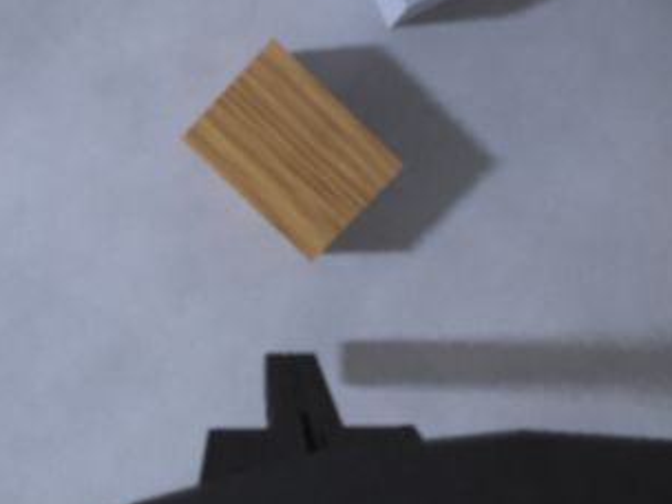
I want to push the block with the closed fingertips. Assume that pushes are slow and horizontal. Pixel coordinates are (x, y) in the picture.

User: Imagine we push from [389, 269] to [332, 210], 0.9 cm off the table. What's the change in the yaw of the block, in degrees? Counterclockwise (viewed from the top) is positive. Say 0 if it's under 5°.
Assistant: 0
